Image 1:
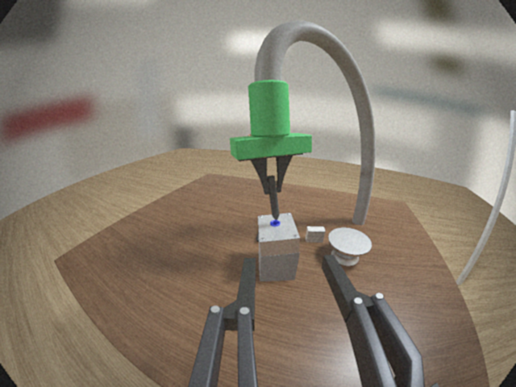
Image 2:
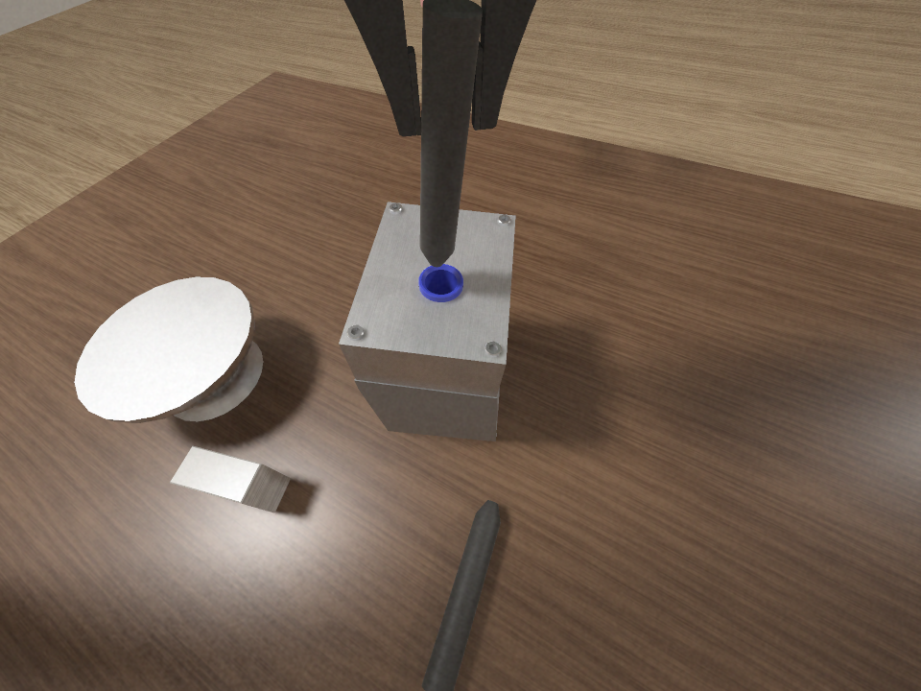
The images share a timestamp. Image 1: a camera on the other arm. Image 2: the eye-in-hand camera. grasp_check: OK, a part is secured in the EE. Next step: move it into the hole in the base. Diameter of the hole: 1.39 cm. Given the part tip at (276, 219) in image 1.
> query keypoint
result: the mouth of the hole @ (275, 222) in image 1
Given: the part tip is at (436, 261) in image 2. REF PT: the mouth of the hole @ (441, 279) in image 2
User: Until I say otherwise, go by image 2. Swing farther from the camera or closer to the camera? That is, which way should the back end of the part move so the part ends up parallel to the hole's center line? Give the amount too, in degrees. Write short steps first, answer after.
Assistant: If it were straight, the part would be seen about 44° from end-on
It's seen about 45° from end-on
Its back end leans 45 - 44 = 1° farther from the camera, so its leading end points closer to the camera
Answer: closer, 1°

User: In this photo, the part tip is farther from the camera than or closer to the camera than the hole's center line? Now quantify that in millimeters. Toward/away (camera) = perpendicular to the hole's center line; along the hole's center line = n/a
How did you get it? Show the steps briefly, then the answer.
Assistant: Image 2: leading end at (436, 261), hole at (441, 279)
Image 1: leading end at (276, 219), hole at (275, 222)
Let g be the gap along the axis, d the offset away from image 2's camera, and s the offset to the right in image 2
s ≈ -1.7 mm
In image 2 it looks 7.3 mm out along the axis: 0.66 g + 0.75 d + 0.01 s = 7.3
In image 1 it looks 5.6 mm out along the axis: 0.85 g - 0.51 d - 0.13 s = 5.6
Solving: g = 8.0 mm, d = 2.7 mm
Answer: farther, 2.7 mm

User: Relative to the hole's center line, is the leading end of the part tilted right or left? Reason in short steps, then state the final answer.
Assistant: Leading end at (436, 261)
50 mm back along its center line: (444, 139)
If it were straight, that would be at (432, 140)
The difference has a component of 11.9 px right
At about 3.39 px/mm, that's 11.9 / 3.39 = 3.5 mm
Its back end leans asin(3.5 / 50) = 4° that way, so its leading end points left
Answer: left

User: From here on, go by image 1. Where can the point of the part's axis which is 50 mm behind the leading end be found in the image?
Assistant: (273, 193)

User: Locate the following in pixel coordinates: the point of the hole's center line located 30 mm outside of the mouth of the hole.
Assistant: (274, 207)

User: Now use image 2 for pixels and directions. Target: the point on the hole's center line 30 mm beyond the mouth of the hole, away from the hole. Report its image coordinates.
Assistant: (439, 223)

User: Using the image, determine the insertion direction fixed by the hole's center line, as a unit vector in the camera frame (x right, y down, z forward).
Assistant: [-0.03, 0.52, 0.85]

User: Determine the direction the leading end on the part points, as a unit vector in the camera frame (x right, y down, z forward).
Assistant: [-0.10, 0.53, 0.84]

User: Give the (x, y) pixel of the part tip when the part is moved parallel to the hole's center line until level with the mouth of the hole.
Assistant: (436, 274)

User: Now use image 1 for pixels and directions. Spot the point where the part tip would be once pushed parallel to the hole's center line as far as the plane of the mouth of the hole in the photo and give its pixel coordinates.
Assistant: (276, 223)
